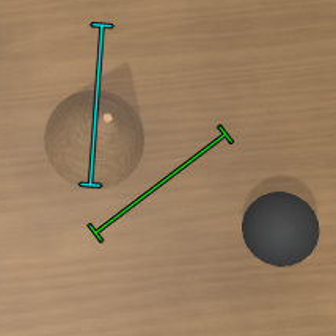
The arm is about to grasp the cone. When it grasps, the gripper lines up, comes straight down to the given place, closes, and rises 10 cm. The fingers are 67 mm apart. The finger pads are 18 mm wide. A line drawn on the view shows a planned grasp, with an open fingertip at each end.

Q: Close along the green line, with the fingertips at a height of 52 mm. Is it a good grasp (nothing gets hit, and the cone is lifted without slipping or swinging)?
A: No
